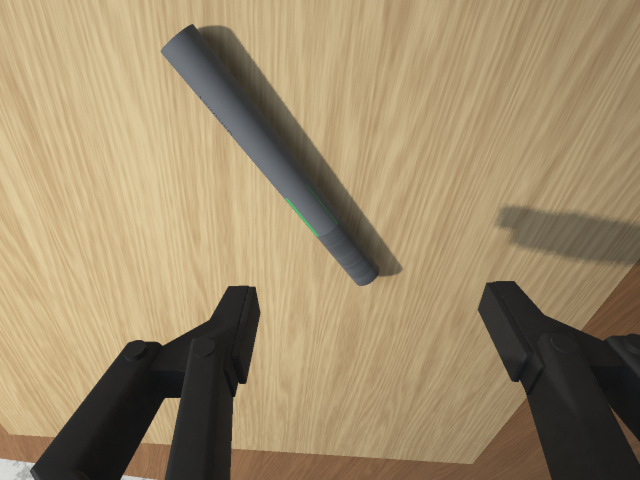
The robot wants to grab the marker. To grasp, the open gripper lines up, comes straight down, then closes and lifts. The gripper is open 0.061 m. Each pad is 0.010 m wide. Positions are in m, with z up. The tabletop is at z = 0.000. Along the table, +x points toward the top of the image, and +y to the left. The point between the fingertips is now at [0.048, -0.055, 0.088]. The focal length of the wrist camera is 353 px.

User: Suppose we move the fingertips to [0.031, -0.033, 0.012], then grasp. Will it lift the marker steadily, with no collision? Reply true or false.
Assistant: false
